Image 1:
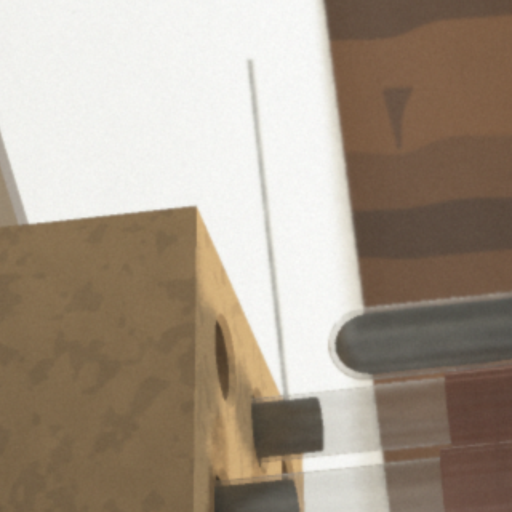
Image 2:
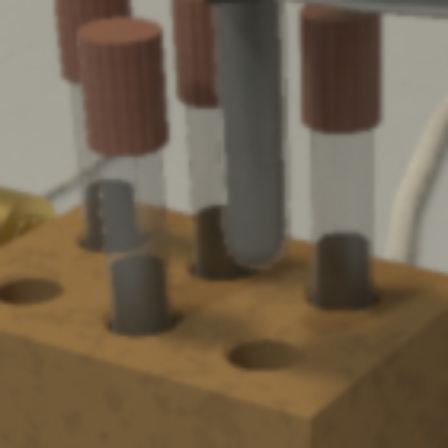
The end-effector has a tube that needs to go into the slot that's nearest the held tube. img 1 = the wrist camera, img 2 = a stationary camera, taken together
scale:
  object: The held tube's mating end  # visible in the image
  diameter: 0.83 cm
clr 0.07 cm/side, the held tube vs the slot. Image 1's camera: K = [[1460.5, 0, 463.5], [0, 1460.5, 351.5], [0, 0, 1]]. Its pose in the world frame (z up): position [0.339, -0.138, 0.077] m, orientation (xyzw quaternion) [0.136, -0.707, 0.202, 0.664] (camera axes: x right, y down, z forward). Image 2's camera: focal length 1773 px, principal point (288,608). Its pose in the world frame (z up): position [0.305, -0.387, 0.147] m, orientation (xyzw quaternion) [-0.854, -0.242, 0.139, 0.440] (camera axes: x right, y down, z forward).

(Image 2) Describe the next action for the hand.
It's lined up and straight, so slide it straight in.
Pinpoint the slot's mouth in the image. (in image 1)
(225,360)
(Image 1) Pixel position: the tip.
(328,348)
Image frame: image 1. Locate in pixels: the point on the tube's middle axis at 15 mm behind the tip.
(458,334)
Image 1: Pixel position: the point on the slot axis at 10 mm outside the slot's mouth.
(311,351)
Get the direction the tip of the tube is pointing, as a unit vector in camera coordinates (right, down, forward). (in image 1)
[-0.99, 0.11, 0.04]
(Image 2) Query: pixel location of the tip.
(258,265)
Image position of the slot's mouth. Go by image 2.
(265,351)
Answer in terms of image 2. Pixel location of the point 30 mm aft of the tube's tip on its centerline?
(249,20)
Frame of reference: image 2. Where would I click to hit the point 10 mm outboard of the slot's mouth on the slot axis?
(262,279)
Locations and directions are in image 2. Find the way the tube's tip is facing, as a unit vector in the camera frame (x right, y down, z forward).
[0.02, 0.82, 0.57]
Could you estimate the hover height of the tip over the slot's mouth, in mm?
12 mm
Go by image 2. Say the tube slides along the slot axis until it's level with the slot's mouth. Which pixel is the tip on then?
(261,352)
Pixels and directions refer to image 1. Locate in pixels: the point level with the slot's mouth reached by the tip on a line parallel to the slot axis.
(226,359)
